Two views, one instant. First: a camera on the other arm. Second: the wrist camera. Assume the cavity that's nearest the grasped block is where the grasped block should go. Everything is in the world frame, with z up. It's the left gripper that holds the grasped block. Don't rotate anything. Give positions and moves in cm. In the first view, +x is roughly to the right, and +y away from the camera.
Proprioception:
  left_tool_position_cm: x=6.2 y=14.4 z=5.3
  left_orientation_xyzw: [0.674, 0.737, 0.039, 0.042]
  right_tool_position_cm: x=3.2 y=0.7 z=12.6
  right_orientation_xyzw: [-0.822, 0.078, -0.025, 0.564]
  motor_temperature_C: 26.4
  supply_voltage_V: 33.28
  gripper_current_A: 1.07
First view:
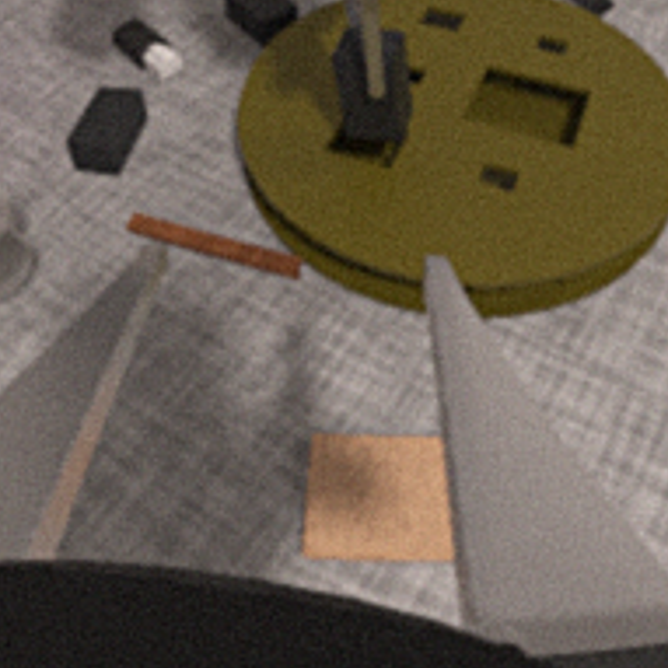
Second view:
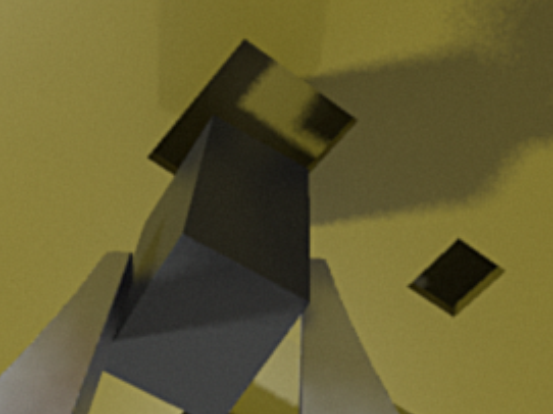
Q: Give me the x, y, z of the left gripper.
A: x=6.2 y=14.4 z=5.3
